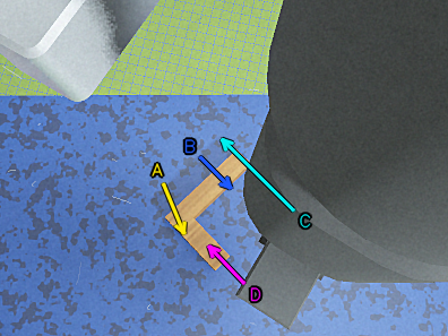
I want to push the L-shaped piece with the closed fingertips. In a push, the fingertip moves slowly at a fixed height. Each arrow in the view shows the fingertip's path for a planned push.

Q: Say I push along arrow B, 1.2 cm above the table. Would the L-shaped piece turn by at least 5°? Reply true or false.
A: true
